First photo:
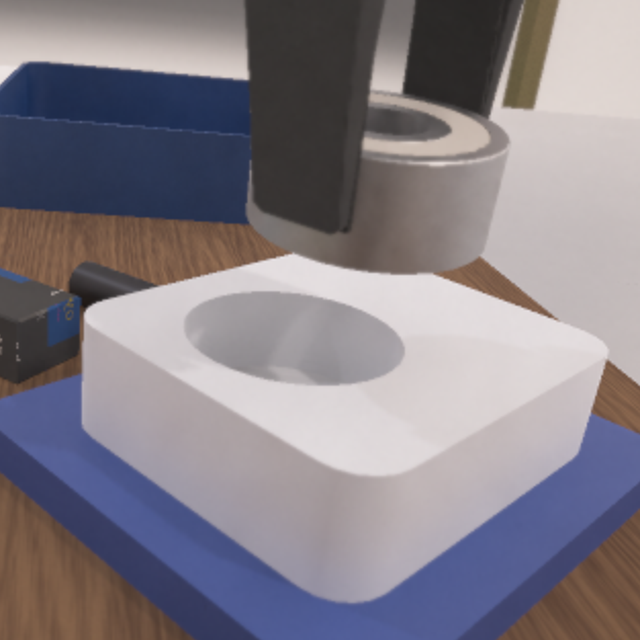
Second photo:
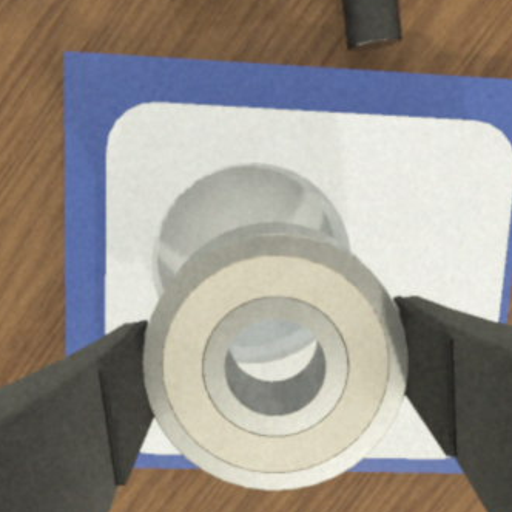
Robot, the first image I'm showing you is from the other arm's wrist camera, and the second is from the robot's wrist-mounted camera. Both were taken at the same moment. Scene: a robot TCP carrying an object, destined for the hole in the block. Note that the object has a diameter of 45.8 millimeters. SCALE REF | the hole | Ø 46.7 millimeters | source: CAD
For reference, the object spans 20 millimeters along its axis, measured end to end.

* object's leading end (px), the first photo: (364, 221)
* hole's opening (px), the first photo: (293, 333)
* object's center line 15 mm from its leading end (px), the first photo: (377, 145)
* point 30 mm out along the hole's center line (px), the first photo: (312, 194)
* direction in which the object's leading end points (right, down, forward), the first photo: [-0.09, 0.86, 0.50]
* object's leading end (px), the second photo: (272, 339)
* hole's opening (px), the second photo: (252, 266)
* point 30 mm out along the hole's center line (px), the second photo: (264, 281)
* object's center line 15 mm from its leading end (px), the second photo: (274, 360)
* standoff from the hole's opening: 27.4 mm
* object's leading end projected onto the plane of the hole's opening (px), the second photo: (261, 315)
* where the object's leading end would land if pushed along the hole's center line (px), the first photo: (343, 350)

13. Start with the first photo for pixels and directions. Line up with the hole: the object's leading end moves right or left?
left

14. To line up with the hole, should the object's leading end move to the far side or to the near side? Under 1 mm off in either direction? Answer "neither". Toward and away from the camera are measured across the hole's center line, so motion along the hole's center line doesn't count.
far side

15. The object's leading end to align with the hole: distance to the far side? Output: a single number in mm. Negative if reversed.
5.0

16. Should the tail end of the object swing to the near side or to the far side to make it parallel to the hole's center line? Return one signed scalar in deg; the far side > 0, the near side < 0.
5.5

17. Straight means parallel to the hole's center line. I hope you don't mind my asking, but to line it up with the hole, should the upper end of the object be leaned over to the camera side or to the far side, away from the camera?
Far side
